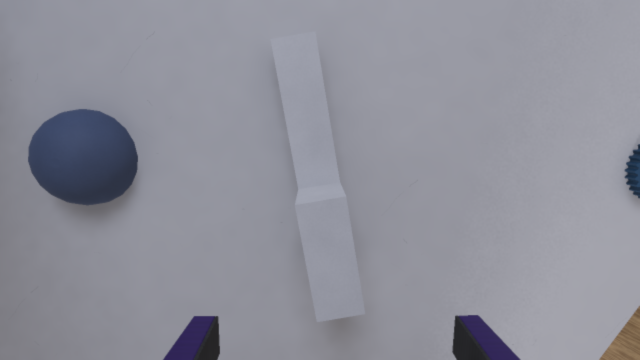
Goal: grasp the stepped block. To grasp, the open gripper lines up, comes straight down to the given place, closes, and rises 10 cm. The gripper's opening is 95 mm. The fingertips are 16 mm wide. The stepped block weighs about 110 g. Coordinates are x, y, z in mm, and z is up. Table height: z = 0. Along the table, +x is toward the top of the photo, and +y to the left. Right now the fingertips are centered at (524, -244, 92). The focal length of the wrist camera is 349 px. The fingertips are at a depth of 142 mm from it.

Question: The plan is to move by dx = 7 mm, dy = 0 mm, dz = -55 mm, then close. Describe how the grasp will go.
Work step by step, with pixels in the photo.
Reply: Open fingertips: (244, 263) and (414, 263)
Their height above the table: 37 mm
Way in: clear.
The fingers overlap it by 20 mm from their tips.
Width at the pads: 27 mm
Once gripped, the pads press on it head-on.
Weight: about 110 g
Center of mass: (322, 202), 32 mm horizontally from the middle of where it's gripped
The pads can hold that.
Answer: It's held firmly, and lifts cleanly.

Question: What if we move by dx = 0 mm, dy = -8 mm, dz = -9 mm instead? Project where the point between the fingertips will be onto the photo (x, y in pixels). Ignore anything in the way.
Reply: (355, 321)

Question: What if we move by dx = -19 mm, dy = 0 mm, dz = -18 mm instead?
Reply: (334, 348)

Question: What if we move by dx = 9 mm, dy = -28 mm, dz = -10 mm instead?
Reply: (399, 299)

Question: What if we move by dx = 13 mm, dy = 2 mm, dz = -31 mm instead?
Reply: (328, 271)

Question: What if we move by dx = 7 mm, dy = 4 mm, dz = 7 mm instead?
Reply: (328, 328)
